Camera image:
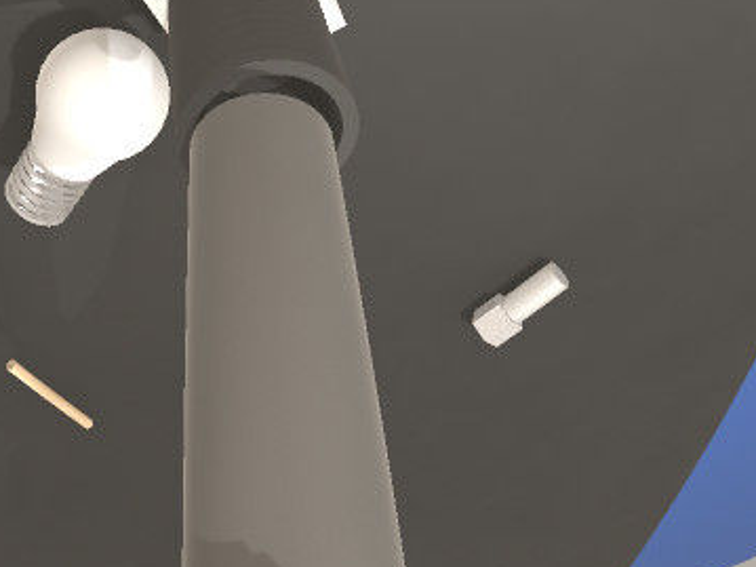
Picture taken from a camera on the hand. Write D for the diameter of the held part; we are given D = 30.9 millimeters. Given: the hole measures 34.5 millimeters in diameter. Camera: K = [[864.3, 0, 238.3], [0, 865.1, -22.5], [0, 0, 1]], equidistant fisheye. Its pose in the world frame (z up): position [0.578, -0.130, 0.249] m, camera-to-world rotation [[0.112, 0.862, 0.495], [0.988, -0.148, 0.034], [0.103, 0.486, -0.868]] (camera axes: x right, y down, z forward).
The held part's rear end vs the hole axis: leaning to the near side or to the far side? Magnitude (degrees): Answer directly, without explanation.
Near side, 0.9 degrees

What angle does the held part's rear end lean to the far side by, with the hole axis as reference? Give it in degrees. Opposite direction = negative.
-0.9

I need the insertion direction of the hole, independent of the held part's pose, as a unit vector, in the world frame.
[0.00, 0.00, -1.00]

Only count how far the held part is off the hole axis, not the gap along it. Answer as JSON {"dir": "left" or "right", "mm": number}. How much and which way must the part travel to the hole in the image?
{"dir": "right", "mm": 2.1}

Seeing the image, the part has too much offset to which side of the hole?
The left

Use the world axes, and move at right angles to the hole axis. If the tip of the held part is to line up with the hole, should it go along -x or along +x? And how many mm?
+x, 4.8 mm

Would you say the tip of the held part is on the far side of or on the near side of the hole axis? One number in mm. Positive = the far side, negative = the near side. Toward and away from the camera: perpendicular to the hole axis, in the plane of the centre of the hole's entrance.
-4.9
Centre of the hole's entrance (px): [268, 136]
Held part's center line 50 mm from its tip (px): [276, 336]
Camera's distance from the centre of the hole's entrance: 19.8 cm
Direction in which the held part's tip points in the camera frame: [-0.03, -0.49, 0.87]

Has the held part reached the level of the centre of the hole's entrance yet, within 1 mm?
No
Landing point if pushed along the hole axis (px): [256, 121]
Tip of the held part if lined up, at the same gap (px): [274, 165]
